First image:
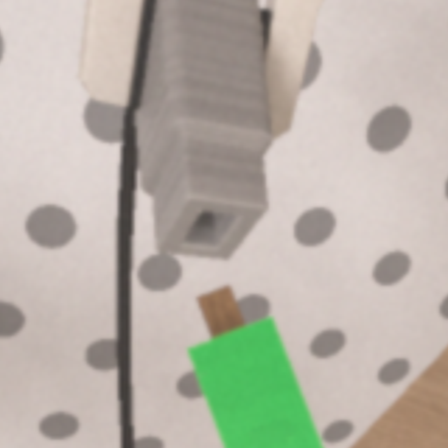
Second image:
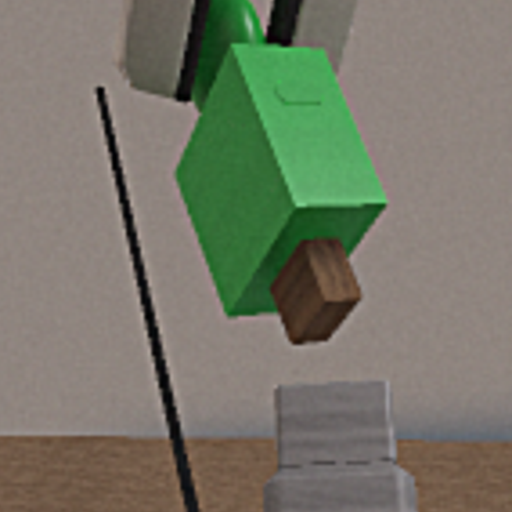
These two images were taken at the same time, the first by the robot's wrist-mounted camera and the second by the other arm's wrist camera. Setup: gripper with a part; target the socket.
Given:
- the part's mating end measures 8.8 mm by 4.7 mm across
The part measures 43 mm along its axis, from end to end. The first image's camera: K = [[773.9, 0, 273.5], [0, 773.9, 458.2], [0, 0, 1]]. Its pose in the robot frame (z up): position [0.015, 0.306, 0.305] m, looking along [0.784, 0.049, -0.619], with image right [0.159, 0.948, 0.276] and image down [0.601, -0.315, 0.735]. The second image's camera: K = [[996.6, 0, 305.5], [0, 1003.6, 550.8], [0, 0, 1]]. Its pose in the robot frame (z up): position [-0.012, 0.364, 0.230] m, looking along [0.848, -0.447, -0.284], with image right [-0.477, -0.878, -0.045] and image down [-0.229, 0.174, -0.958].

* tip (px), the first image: [215, 299]
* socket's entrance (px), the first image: [210, 232]
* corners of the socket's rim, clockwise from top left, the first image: [203, 212], [239, 217], [216, 249], [182, 245]
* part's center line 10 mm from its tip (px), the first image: [242, 369]
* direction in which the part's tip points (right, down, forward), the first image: [-0.36, -0.93, 0.08]
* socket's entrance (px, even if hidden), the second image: [331, 410]
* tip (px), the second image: [326, 322]
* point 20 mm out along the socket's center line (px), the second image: [321, 235]
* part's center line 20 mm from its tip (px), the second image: [264, 163]
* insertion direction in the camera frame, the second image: [0.05, 0.97, -0.23]
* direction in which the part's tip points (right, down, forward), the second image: [0.34, 0.92, -0.22]
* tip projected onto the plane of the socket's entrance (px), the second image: [331, 410]
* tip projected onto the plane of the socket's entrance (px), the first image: [210, 232]

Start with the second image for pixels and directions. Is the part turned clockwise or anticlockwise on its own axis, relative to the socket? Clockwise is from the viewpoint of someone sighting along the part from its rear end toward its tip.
anticlockwise

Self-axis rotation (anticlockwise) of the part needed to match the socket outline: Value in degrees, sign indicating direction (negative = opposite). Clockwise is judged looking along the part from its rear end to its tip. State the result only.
-26

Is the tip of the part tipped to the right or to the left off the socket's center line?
right

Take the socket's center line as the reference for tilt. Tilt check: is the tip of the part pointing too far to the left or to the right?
right

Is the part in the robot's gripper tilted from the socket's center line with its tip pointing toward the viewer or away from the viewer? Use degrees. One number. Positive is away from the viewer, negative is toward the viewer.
1
